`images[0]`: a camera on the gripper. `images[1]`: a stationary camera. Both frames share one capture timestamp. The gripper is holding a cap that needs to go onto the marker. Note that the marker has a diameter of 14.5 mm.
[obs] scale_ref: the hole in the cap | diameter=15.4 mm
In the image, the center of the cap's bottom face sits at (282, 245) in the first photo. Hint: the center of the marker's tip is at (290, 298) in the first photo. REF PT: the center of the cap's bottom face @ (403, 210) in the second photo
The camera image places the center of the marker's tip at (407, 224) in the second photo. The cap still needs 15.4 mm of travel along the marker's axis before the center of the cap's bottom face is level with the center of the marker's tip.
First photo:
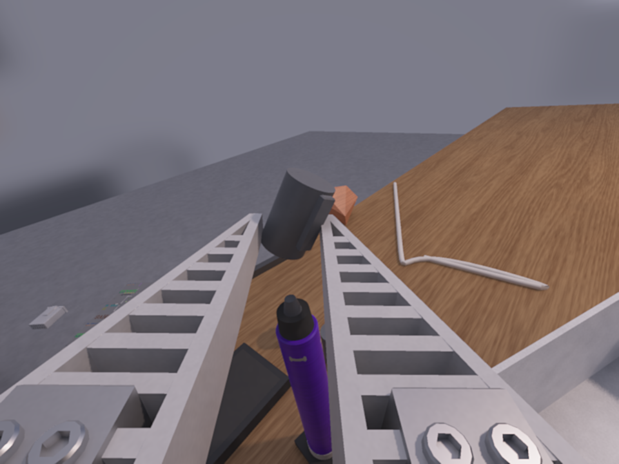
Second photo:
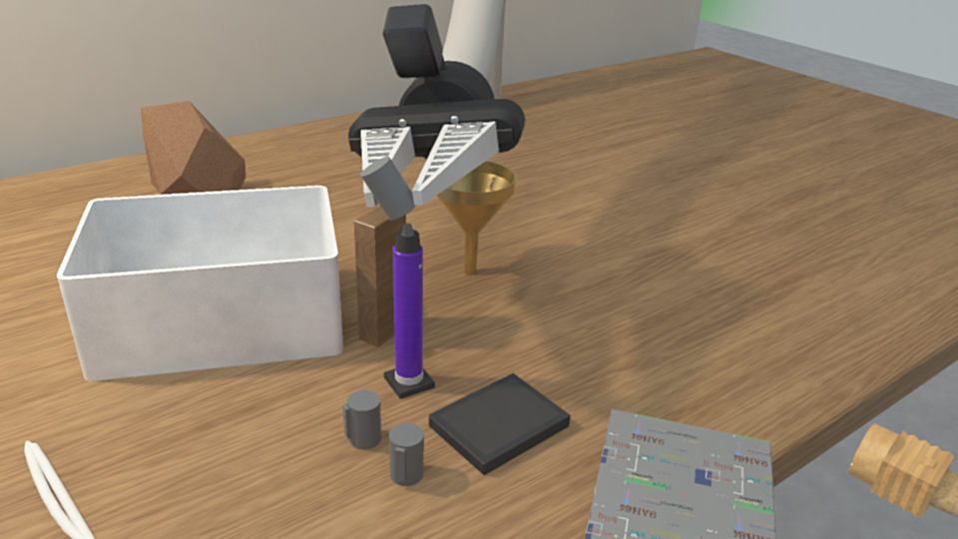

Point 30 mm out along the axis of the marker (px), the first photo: (273, 229)
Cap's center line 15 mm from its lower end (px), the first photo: (296, 213)
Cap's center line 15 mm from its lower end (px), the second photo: (388, 187)
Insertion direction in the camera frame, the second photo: [-0.04, 0.87, 0.50]
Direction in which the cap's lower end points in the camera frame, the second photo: [0.49, 0.78, 0.40]
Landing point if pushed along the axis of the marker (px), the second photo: (403, 235)
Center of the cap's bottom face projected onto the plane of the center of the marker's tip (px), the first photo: (289, 276)
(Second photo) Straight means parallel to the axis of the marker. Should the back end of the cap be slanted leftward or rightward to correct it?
It should be slanted rightward.
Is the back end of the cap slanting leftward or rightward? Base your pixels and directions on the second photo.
It slants leftward.
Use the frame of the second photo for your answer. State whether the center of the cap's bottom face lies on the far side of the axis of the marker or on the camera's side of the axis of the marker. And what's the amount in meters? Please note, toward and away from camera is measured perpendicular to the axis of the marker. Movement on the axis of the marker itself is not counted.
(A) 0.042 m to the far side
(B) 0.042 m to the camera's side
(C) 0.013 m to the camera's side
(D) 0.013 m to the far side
C
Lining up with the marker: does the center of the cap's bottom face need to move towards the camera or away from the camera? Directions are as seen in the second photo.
Away
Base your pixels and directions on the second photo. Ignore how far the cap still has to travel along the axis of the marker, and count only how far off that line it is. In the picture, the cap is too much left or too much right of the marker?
Too much left
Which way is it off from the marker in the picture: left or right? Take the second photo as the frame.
Left
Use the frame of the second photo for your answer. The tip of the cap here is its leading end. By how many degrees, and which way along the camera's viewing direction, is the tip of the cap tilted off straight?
6° toward the camera
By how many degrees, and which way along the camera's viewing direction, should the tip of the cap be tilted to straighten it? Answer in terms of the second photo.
6° away from the camera
